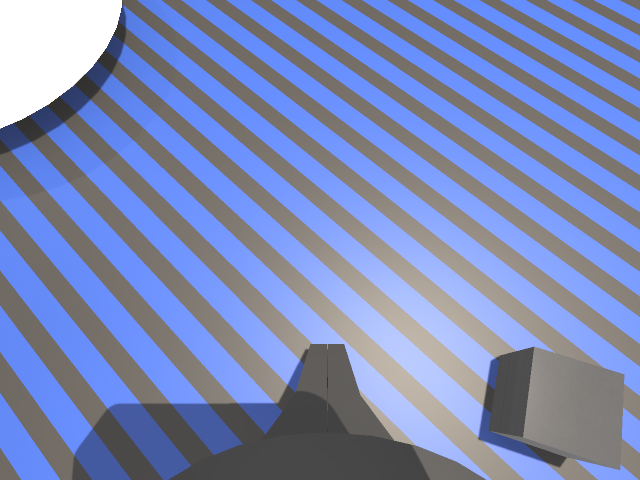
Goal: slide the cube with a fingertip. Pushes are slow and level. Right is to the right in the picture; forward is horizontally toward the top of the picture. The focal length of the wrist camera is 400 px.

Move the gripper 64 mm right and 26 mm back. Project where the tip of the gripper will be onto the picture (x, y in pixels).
(520, 436)

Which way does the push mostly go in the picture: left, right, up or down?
right

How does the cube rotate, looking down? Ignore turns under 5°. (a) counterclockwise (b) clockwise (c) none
a

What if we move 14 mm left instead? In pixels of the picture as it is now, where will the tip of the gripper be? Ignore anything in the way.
(288, 356)

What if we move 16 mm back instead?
(327, 404)
